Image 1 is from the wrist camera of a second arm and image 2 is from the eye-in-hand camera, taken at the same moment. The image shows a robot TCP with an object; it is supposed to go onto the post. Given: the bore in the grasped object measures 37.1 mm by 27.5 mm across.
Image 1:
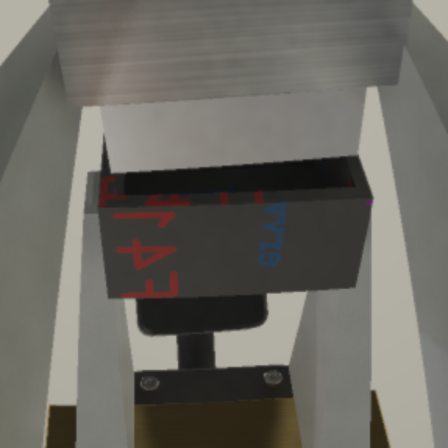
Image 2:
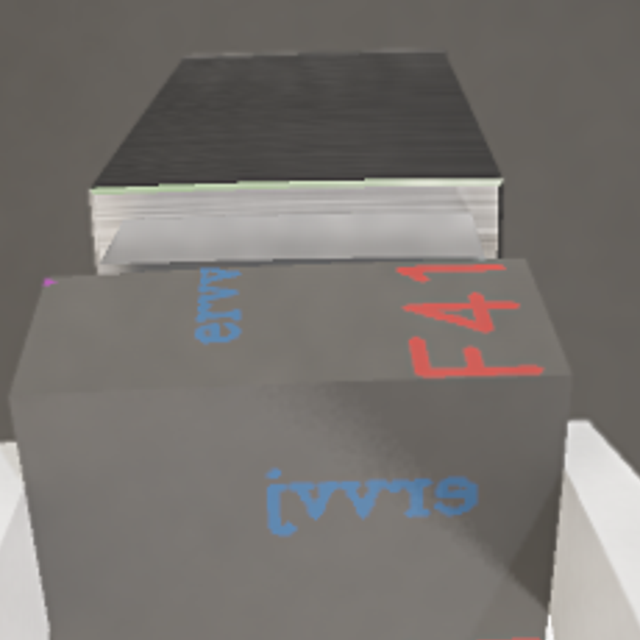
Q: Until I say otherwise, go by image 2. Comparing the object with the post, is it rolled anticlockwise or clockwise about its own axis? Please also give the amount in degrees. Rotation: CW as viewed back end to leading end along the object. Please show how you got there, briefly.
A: Across its leading end, its midline runs from [68, 431] to [515, 415]
Matched to the post, that would run from [68, 431] to [515, 415]
So it's rolled about 0°
Final answer: 0 degrees

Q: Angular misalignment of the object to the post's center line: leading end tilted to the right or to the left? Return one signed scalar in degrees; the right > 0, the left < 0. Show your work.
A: Leading end at [292, 422]
20 mm back along its center line: [296, 551]
If it were straight, that would be at [282, 525]
The difference has a component of 17.2 px to the right
At about 12.5 px/mm, that's 17.2 / 12.5 = 1.4 mm
Its back end leans asin(1.4 / 20) = 4° that way, so its leading end points to the left
Final answer: -4

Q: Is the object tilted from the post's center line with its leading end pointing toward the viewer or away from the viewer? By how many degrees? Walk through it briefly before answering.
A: Leading end at [292, 422]
20 mm back along its center line: [296, 551]
If it were straight, that would be at [282, 525]
The difference has a component of 24.7 px away from the viewer
At about 10.9 px/mm, that's 24.7 / 10.9 = 2.3 mm
Its back end leans asin(2.3 / 20) = 7° that way, so its leading end points toward the viewer
Final answer: Toward, 7 degrees
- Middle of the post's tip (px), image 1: [228, 104]
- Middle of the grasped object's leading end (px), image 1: [229, 137]
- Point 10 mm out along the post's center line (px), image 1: [229, 148]
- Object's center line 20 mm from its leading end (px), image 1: [225, 225]
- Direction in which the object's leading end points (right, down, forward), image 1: [0.02, -0.86, -0.51]
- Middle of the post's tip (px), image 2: [295, 390]
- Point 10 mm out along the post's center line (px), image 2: [291, 433]
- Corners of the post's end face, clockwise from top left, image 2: [98, 264], [485, 257], [478, 510], [122, 513]
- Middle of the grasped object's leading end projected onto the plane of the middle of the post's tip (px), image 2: [294, 390]
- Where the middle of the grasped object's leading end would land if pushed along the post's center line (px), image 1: [228, 104]

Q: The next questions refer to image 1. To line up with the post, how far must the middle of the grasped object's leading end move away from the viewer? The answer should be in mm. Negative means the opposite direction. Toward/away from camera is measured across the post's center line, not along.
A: 0.0
